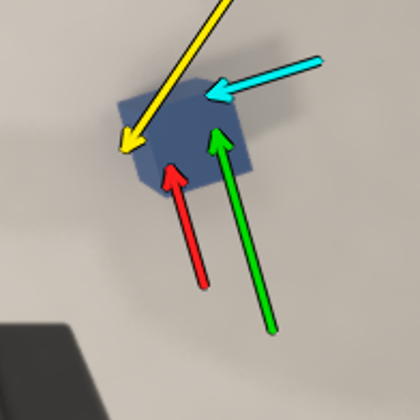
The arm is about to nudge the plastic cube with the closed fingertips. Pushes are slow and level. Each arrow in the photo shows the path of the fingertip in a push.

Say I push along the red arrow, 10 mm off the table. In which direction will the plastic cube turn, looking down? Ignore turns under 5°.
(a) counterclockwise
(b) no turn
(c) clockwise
c

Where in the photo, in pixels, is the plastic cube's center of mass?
(181, 135)

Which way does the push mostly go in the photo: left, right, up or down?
up
